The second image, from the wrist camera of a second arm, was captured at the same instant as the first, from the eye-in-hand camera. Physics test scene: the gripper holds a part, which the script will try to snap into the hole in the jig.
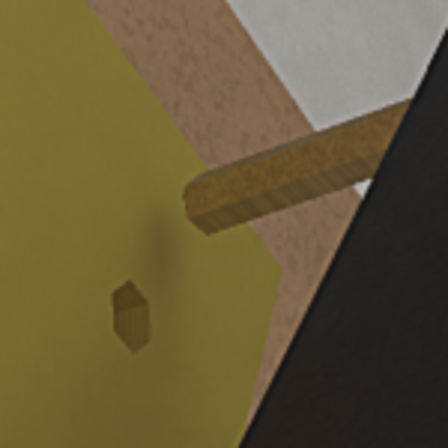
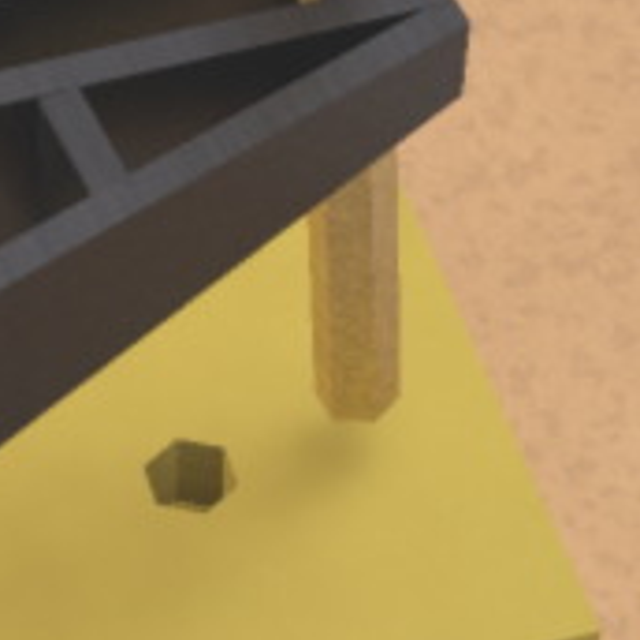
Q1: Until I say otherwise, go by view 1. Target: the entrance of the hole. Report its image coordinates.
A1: [131, 316]
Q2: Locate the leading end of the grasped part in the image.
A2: [199, 206]
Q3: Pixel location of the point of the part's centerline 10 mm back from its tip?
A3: [294, 172]
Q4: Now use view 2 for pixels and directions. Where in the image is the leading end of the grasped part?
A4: [357, 396]
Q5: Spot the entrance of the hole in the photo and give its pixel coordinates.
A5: [190, 475]
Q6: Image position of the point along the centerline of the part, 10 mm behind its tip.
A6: [354, 283]
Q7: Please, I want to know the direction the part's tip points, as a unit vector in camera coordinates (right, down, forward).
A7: [0.06, 0.68, 0.73]
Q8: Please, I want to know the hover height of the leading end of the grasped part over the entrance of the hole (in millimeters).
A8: 3.8
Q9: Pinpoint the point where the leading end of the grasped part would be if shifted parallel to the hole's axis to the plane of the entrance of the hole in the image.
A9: [355, 434]
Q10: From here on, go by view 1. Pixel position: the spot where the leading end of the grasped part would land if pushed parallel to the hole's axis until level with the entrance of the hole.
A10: [161, 217]
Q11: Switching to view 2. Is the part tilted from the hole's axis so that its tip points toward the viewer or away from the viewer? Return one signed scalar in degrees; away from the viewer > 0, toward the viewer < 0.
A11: -4
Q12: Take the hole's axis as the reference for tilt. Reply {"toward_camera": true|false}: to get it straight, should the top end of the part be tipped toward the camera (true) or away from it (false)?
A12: {"toward_camera": true}
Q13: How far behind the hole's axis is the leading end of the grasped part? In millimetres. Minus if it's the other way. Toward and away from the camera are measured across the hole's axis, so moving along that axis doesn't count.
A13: +3.8
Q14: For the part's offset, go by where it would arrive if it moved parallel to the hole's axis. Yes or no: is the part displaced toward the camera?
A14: No
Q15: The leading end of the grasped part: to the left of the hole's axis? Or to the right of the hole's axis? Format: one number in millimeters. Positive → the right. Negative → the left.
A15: +10.1
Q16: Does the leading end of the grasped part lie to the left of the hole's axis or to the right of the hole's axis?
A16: right
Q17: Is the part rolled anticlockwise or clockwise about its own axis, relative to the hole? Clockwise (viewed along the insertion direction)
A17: anticlockwise
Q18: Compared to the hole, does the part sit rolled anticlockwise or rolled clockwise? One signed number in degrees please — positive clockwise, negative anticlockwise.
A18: -7
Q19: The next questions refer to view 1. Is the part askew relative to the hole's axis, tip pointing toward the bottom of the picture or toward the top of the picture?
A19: down
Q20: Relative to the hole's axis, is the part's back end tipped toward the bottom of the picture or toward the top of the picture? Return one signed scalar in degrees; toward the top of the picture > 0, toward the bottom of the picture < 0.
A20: +2
